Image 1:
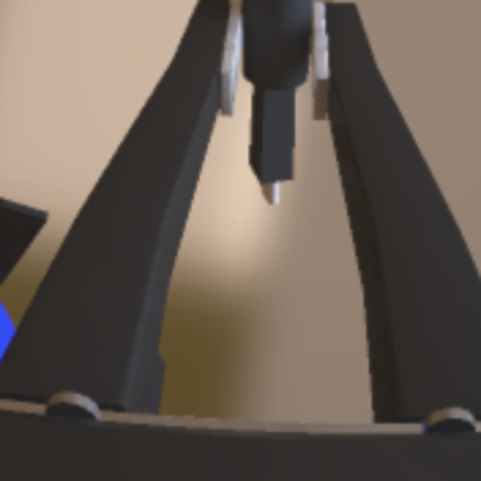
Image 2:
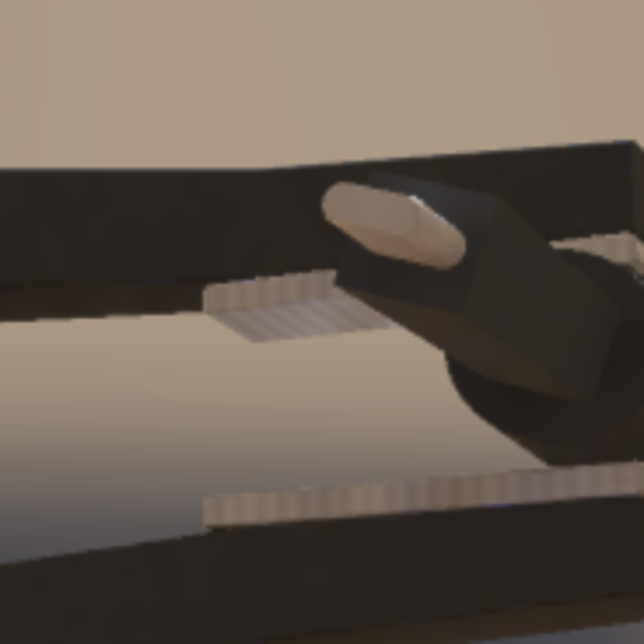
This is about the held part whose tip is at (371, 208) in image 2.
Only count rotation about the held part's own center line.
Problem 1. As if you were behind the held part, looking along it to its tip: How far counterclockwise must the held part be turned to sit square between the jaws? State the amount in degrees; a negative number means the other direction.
-19
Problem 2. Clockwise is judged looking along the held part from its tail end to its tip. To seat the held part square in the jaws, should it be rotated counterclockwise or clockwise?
clockwise
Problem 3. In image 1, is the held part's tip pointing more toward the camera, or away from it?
away
